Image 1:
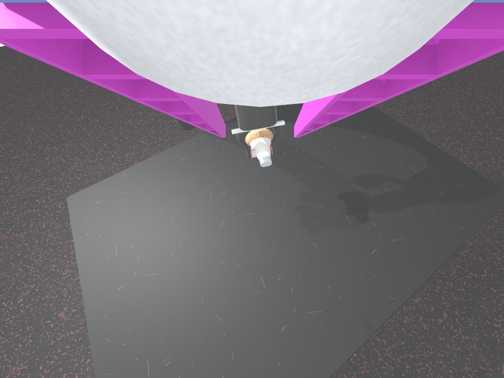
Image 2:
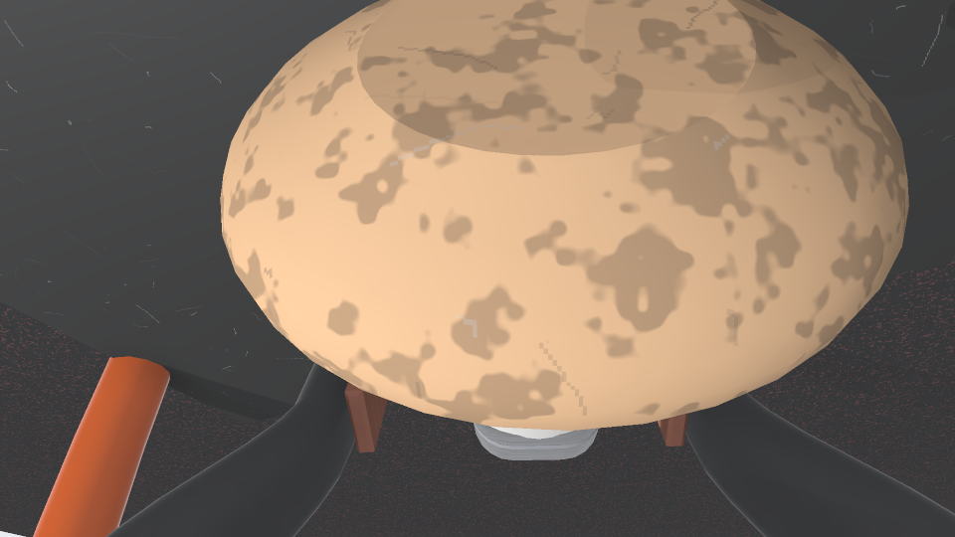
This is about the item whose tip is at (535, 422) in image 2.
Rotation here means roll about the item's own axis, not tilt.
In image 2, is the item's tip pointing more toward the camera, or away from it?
away
